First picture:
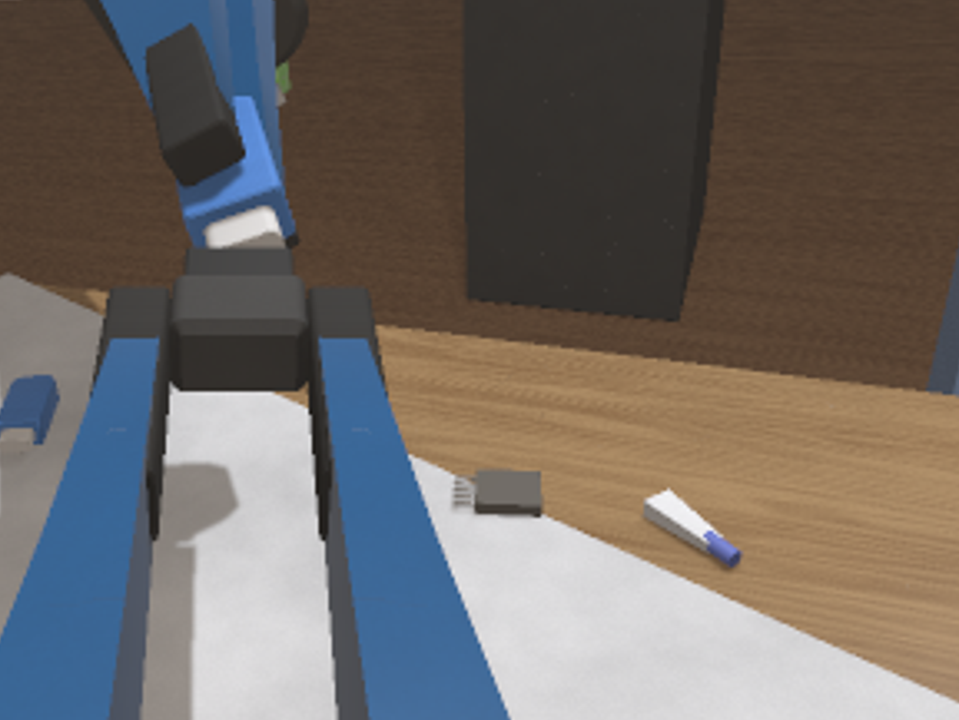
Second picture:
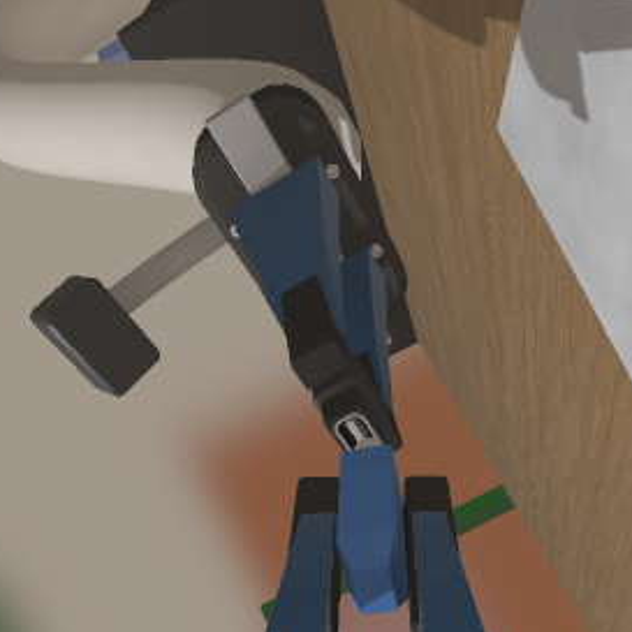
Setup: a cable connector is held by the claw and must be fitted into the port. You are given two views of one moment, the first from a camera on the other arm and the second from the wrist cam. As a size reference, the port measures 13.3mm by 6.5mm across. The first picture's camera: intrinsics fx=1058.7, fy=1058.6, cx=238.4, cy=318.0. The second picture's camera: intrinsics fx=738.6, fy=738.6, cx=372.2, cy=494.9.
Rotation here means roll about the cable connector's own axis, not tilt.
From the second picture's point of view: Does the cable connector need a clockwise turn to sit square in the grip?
Yes

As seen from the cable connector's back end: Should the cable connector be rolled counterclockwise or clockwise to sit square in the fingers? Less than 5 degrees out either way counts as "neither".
Clockwise

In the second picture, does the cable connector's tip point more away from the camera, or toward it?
Away

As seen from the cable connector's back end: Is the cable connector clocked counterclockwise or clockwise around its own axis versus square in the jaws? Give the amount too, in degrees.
Counterclockwise, 10 degrees

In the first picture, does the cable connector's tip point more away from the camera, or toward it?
Toward
